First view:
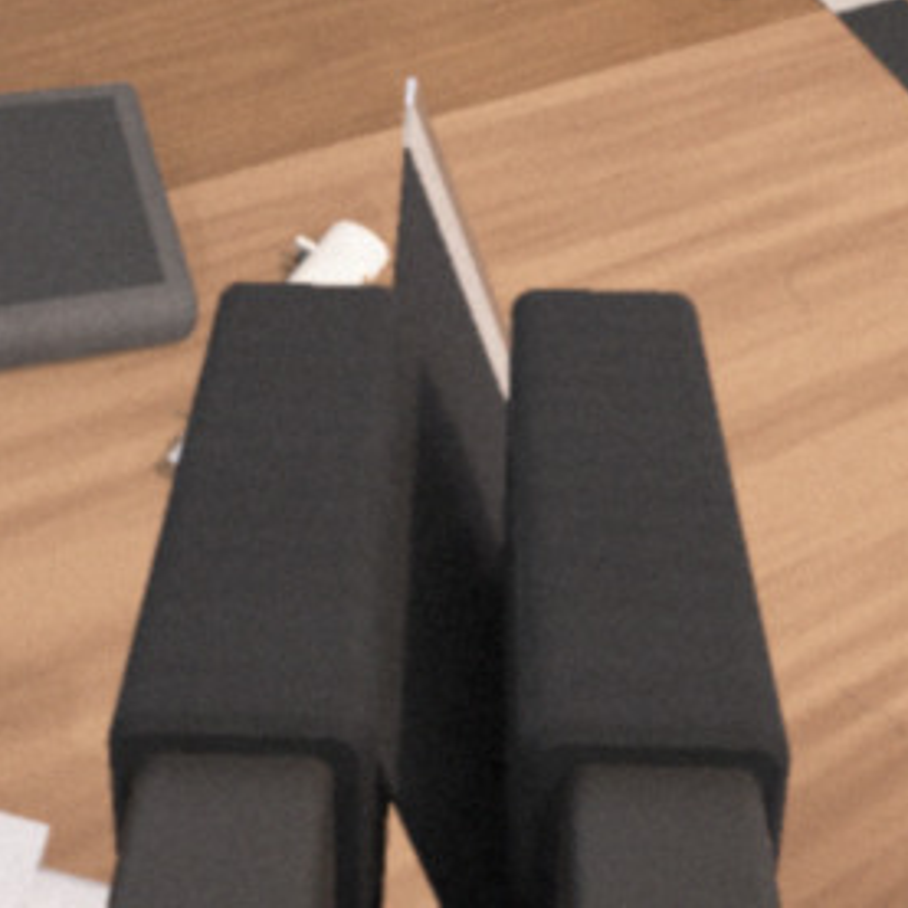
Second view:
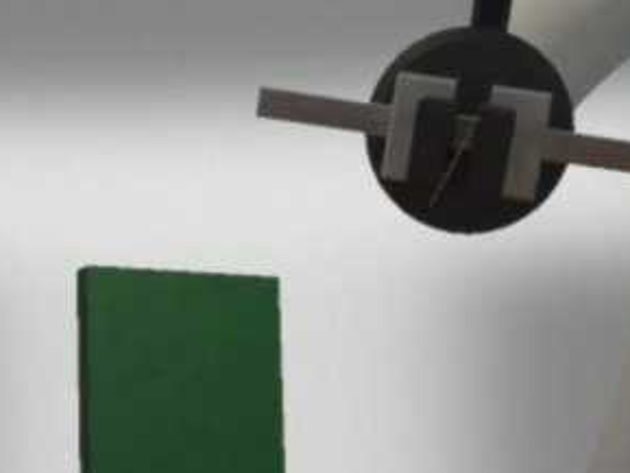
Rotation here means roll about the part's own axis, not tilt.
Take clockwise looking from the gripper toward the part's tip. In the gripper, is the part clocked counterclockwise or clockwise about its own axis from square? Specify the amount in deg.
19° counterclockwise

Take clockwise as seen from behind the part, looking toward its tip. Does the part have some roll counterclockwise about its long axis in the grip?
yes

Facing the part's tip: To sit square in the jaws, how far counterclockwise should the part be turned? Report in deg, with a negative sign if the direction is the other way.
+19

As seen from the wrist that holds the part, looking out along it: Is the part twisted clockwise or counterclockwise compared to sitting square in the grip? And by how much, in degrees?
19° counterclockwise
